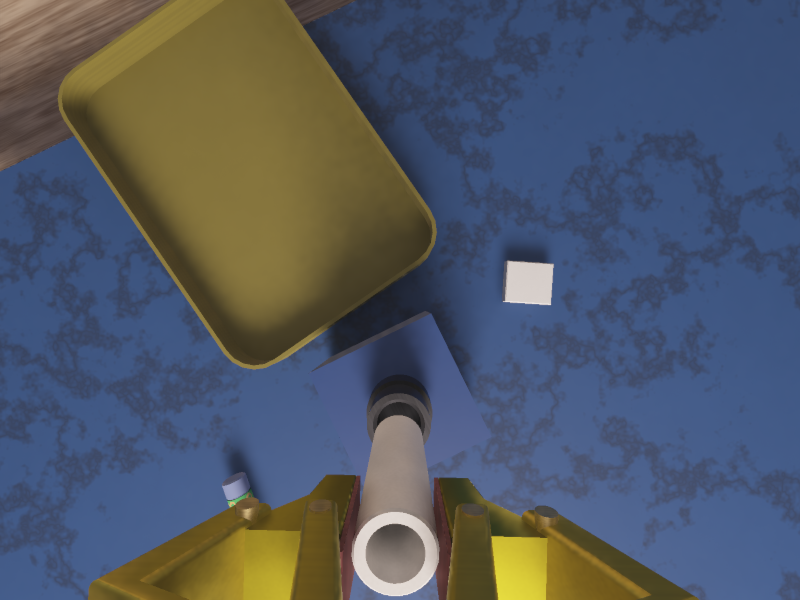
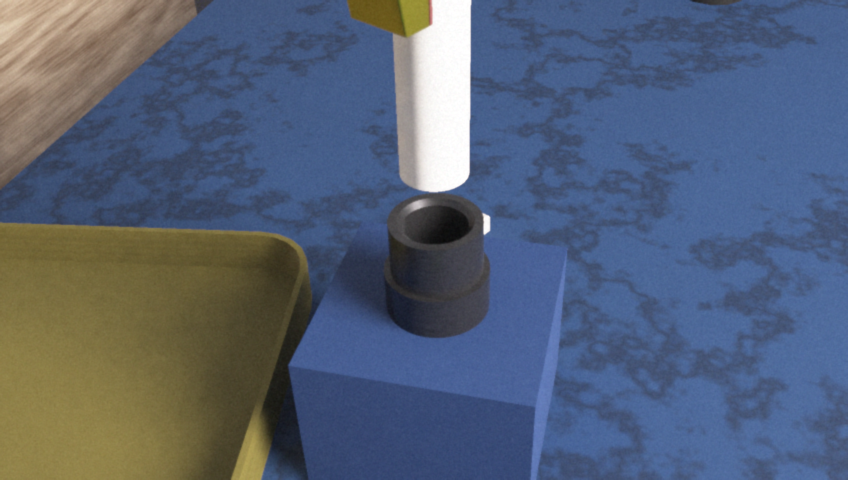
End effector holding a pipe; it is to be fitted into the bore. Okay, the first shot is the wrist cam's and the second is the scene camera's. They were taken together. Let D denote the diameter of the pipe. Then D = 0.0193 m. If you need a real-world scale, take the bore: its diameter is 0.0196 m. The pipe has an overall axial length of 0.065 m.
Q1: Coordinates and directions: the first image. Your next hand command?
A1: It's lined up and straight, so guide it straight in.
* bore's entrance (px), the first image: (398, 425)
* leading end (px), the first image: (398, 439)
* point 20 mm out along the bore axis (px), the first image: (398, 442)
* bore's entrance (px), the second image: (435, 220)
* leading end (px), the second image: (434, 171)
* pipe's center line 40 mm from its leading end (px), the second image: (431, 37)
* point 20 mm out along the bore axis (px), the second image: (433, 162)
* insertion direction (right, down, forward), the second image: [0.03, 0.79, 0.61]
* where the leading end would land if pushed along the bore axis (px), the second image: (435, 220)
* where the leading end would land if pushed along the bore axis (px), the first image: (398, 425)
